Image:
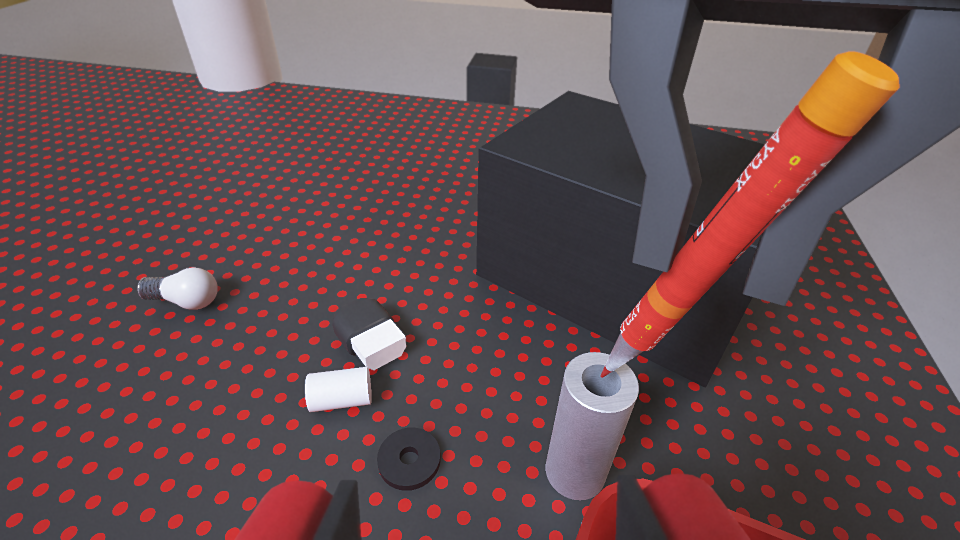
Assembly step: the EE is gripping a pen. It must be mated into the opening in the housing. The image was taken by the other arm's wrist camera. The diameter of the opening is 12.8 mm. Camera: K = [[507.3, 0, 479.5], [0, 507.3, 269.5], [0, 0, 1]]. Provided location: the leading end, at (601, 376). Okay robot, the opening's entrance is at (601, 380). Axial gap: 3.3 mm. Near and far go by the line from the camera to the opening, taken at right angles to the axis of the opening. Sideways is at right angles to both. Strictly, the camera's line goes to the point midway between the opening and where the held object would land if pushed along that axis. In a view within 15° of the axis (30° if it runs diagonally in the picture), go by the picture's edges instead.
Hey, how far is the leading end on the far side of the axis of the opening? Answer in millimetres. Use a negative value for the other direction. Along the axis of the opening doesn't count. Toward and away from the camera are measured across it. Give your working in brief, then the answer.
Leading end at (601, 376), opening at (601, 380)
Gap along the axis ≈ 3.3 mm
Pushed straight in, it lands at (600, 382)
Its miss has a component of 2.6 px closer to the camera
Scale that way ≈ 2.41 px/mm
Offset = 2.6 / 2.41 = 1.1 mm
Answer: -1.1

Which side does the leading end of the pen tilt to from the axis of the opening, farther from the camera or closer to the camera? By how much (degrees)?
4° farther

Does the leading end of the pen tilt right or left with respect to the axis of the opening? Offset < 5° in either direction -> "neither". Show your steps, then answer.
Leading end at (601, 376)
50 mm back along its center line: (684, 281)
If it were straight, that would be at (636, 255)
The difference has a component of 52.7 px right
At about 4.2 px/mm, that's 52.7 / 4.2 = 12.5 mm
Its tail end leans asin(12.5 / 50) = 14° that way, so its leading end points left
Answer: left

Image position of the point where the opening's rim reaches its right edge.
(621, 386)

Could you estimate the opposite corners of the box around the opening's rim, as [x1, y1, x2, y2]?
[581, 364, 621, 396]

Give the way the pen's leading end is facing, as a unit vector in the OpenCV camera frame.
[-0.23, 0.62, 0.75]

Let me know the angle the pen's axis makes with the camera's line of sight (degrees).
38
